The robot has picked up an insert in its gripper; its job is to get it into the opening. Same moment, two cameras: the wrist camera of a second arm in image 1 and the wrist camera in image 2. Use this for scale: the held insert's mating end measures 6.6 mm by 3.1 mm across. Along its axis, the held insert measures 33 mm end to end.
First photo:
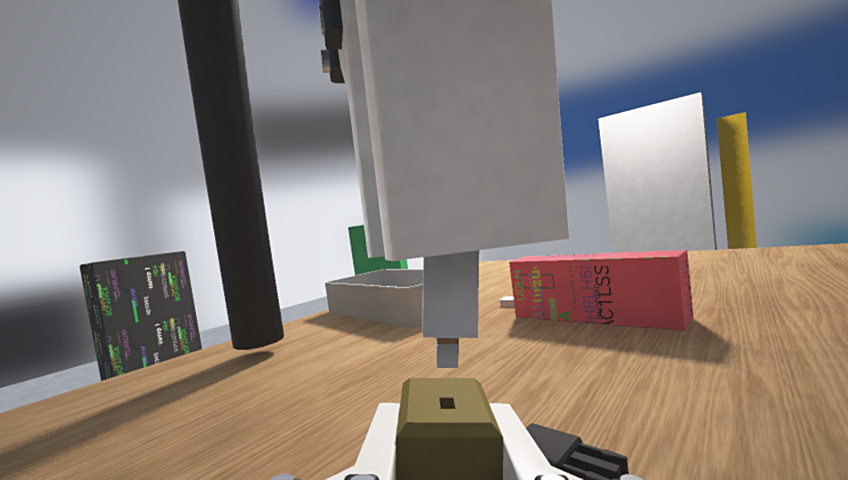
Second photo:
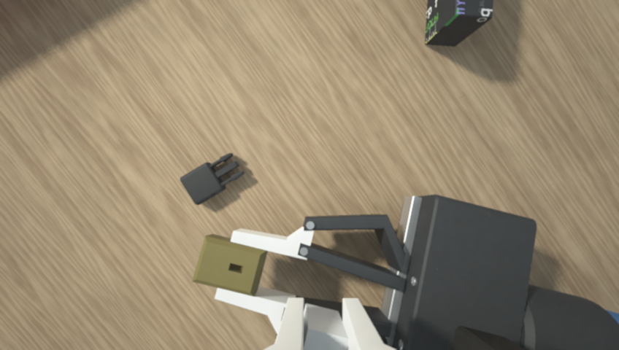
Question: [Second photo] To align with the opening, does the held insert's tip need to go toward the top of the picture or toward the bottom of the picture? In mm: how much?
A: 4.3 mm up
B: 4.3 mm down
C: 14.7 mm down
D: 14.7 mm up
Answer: D
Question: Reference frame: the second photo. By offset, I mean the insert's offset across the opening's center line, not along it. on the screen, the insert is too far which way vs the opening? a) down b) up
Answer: a
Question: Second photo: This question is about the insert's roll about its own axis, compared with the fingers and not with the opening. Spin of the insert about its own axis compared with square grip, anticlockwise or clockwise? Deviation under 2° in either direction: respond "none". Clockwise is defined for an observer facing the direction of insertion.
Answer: Clockwise
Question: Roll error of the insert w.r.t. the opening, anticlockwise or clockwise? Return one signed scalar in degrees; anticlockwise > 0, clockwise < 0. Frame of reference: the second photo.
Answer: 0
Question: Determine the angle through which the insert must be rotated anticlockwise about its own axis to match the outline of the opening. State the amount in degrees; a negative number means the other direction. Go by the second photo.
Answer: 0
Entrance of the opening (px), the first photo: [447, 403]
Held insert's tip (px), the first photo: [446, 361]
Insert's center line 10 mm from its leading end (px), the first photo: [447, 296]
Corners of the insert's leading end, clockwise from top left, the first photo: [435, 354], [454, 355], [458, 368], [436, 368]
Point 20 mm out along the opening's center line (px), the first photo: [448, 330]
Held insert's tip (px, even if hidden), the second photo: [319, 311]
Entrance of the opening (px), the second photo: [235, 268]
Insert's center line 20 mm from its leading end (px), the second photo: [323, 329]
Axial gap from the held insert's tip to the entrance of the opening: 26.3 mm
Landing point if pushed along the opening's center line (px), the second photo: [315, 294]
